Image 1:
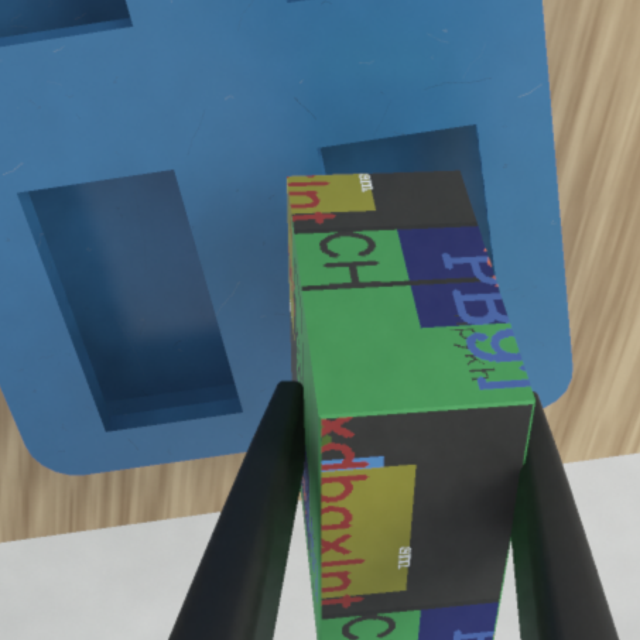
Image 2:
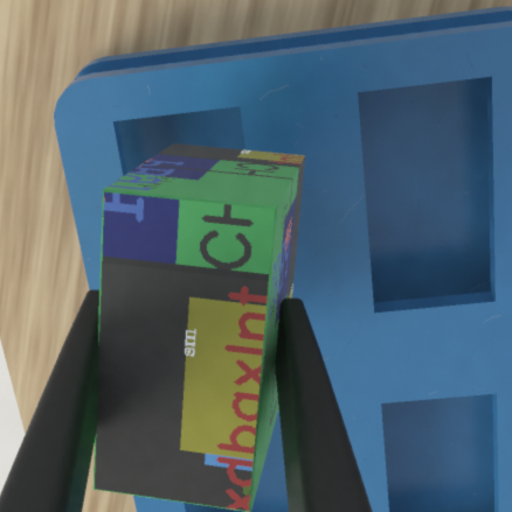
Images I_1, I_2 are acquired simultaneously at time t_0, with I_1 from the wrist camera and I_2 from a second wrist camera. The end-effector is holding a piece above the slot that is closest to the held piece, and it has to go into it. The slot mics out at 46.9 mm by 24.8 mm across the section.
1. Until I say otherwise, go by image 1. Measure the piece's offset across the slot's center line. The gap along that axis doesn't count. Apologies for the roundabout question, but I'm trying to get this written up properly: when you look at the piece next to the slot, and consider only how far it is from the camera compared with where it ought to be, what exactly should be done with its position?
Move it farther from the camera
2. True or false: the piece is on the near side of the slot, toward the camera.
True
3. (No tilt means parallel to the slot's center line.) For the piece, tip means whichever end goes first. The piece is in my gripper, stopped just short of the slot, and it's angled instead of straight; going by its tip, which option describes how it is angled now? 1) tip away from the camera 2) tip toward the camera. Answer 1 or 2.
2
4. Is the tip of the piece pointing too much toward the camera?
Yes
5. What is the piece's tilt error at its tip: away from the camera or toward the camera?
The tip is off by 9° toward the camera.
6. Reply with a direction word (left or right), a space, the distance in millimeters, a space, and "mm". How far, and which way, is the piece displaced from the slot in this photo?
left 8.0 mm
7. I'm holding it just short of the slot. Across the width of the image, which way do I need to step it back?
To the right.
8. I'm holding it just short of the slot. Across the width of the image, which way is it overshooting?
To the left.
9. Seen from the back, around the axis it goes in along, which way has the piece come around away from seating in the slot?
Clockwise
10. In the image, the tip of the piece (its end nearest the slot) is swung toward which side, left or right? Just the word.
left
